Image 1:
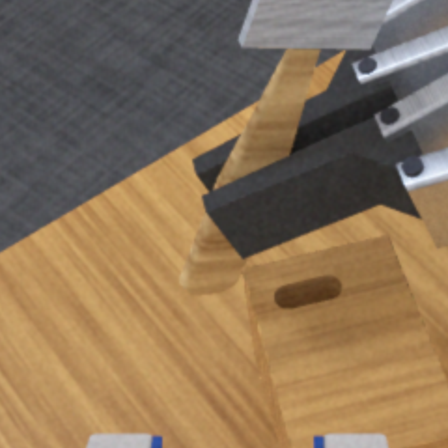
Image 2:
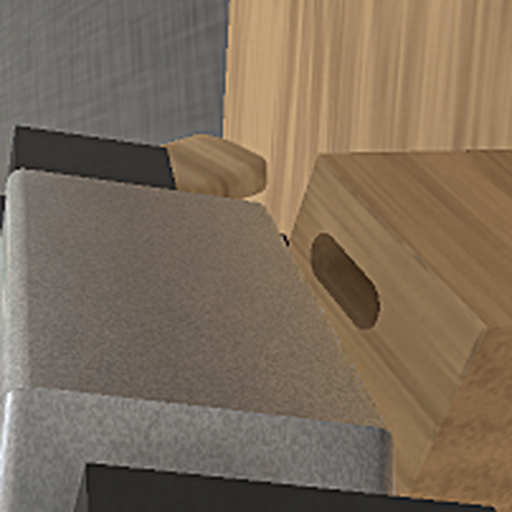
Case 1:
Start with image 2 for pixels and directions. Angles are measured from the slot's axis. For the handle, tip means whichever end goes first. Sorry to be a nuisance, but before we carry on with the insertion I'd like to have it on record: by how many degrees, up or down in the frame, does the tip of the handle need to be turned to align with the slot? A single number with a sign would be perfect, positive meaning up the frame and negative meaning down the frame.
-13°

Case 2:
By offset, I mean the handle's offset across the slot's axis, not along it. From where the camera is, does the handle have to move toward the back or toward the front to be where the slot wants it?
front

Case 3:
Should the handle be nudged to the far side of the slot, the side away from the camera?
No

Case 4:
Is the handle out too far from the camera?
Yes

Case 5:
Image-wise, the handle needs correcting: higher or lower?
Lower

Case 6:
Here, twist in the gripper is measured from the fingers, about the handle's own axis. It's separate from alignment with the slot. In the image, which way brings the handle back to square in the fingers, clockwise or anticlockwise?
clockwise

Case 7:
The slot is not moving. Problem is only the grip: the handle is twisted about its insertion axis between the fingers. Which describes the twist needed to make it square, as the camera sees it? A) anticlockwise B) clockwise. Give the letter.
B

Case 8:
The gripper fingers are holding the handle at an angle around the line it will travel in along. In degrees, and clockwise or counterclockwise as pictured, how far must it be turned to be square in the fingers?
6 degrees, clockwise

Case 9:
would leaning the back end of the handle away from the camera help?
yes

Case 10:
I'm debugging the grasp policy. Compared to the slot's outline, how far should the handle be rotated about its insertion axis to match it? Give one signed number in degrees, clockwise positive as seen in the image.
6°
